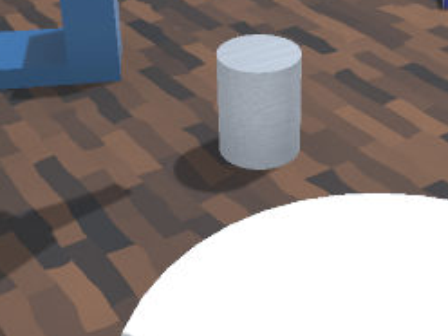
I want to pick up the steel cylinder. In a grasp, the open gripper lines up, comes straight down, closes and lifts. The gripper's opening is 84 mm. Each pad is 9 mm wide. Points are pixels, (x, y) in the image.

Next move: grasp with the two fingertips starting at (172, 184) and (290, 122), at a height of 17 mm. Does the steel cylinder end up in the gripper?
No
